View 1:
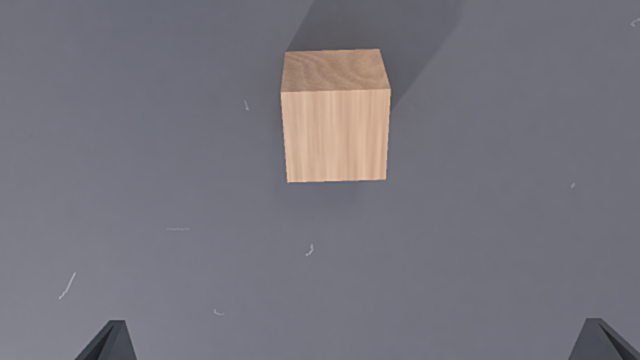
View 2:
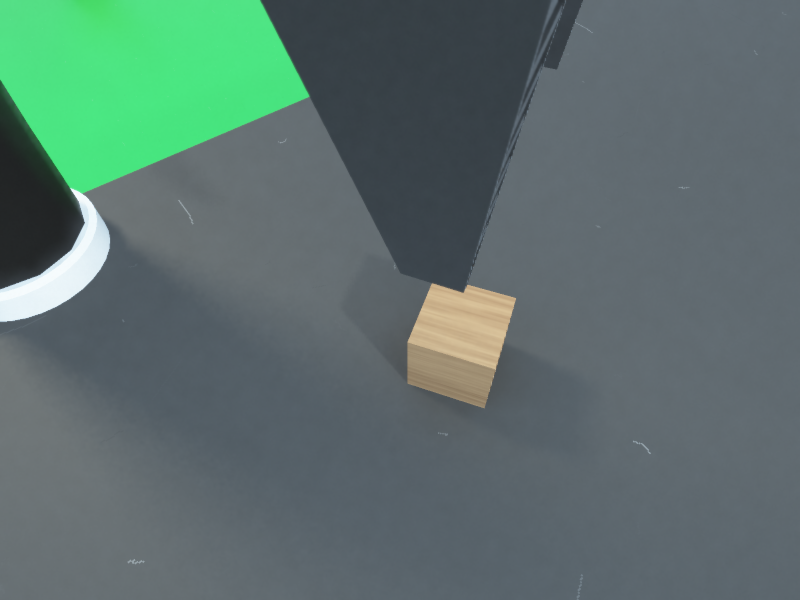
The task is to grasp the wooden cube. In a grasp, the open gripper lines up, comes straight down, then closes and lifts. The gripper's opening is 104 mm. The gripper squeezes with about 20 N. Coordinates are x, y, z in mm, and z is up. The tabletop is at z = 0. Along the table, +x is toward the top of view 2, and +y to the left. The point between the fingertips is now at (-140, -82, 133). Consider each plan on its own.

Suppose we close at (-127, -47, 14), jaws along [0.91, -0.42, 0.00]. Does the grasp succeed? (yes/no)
no

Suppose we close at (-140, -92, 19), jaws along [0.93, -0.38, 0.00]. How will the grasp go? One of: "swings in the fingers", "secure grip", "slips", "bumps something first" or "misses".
secure grip

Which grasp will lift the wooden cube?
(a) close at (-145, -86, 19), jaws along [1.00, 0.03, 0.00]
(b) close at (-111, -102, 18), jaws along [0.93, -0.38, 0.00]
(a)

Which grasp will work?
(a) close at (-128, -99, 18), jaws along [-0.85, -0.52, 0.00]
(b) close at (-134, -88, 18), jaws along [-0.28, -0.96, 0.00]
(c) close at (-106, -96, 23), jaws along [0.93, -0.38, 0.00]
(b)

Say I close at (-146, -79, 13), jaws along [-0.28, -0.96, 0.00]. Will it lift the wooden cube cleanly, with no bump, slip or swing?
Yes.

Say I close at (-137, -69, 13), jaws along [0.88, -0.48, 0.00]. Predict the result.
It's held firmly, and lifts cleanly.

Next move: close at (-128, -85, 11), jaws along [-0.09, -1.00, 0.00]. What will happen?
It's held firmly, and lifts cleanly.
